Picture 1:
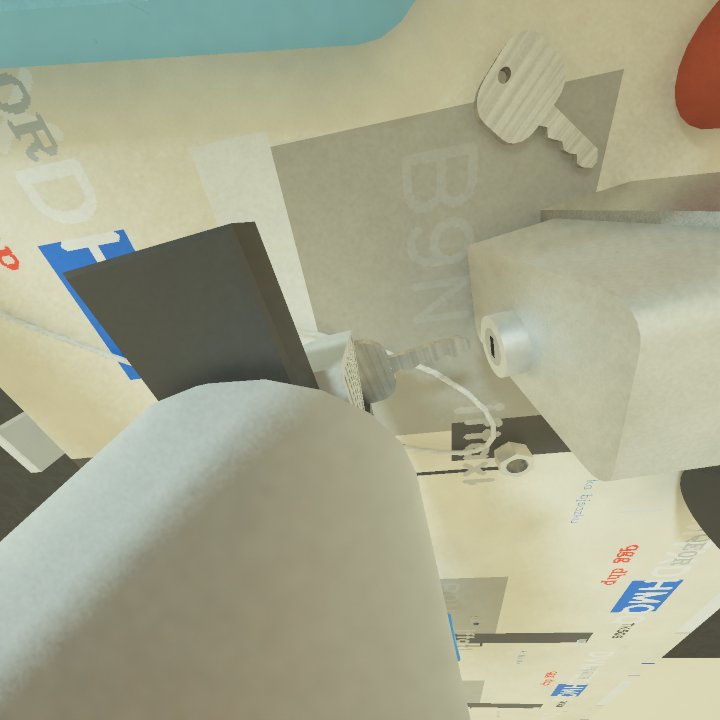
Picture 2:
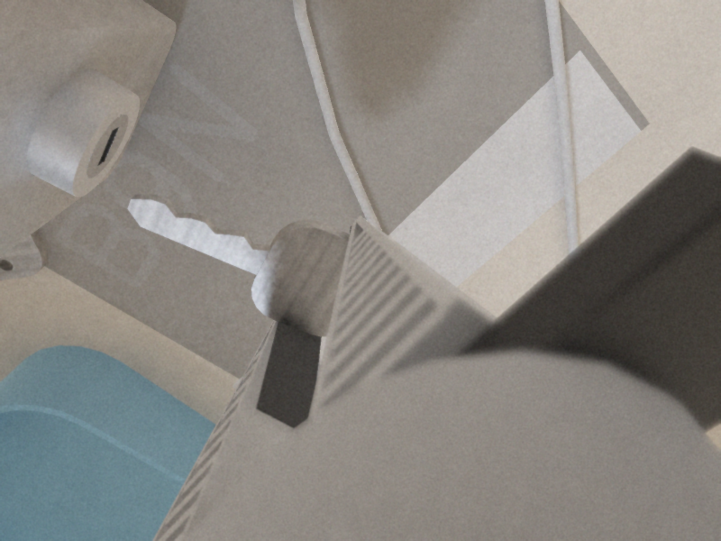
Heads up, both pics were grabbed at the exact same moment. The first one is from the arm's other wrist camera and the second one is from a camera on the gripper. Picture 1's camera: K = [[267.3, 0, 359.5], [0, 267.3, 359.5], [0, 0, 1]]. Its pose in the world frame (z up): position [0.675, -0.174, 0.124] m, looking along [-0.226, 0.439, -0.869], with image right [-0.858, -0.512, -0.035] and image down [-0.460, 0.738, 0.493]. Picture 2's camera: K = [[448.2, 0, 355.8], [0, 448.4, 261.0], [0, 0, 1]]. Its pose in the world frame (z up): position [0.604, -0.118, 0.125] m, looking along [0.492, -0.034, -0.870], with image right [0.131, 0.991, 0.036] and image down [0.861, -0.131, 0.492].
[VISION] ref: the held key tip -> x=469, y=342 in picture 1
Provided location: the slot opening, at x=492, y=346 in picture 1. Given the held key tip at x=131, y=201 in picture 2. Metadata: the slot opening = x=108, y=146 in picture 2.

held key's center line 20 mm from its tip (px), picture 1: x=407, y=360
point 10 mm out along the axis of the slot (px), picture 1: x=461, y=354
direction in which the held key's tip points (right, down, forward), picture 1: [0.93, -0.28, -0.25]
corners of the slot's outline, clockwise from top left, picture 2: x=111, y=130, x=119, y=126, x=104, y=161, x=96, y=166
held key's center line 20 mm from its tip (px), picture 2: x=236, y=246
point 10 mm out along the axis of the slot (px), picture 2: x=162, y=176
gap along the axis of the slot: 8 mm
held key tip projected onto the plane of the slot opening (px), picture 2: x=87, y=178
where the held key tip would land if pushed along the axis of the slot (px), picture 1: x=495, y=336

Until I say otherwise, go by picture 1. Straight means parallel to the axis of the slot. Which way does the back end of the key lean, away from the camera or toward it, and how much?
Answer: Away from the camera, 5 degrees.

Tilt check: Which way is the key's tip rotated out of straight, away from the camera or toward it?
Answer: The tip is rotated 5° toward the camera.

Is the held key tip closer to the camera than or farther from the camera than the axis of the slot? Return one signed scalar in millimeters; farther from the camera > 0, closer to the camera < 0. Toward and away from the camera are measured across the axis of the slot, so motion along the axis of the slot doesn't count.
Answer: -6

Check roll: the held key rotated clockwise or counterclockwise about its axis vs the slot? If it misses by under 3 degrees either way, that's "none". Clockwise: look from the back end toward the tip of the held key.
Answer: none

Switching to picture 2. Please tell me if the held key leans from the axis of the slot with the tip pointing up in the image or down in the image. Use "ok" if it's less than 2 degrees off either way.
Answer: down

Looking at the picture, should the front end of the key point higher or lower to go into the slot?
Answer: higher

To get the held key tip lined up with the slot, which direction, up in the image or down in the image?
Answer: up

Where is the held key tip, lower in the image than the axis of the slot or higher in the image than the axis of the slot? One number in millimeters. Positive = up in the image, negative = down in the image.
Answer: -7
